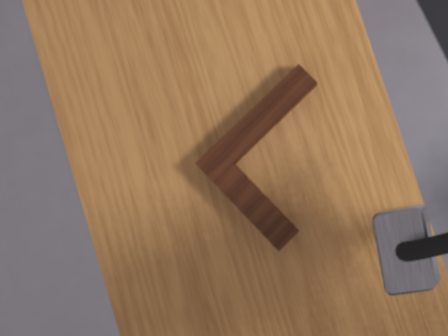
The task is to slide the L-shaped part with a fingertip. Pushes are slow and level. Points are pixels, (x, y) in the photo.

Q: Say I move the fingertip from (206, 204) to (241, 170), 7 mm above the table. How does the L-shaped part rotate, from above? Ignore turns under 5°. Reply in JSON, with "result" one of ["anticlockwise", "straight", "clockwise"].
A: {"result": "straight"}
